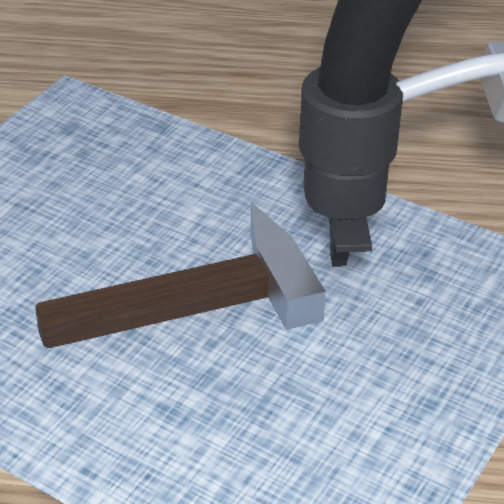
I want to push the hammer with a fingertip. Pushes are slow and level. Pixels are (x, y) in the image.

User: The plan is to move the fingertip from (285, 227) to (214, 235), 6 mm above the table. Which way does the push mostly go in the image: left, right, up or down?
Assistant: left

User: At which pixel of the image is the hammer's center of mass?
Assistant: (270, 273)

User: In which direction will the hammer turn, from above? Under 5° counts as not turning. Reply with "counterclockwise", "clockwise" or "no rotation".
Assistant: counterclockwise
